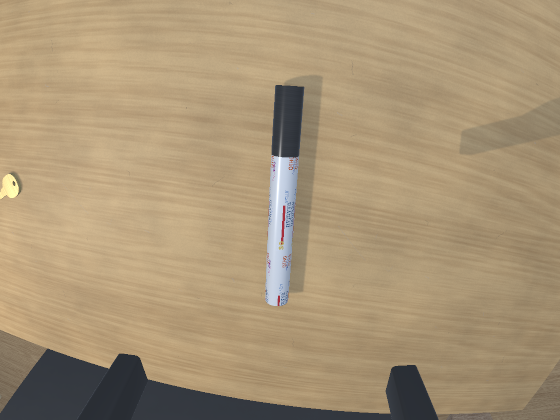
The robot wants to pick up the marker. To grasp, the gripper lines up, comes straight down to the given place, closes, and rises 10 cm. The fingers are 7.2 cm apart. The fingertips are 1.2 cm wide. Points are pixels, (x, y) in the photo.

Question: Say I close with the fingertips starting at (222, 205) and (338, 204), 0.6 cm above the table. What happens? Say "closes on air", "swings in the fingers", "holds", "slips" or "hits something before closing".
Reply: holds
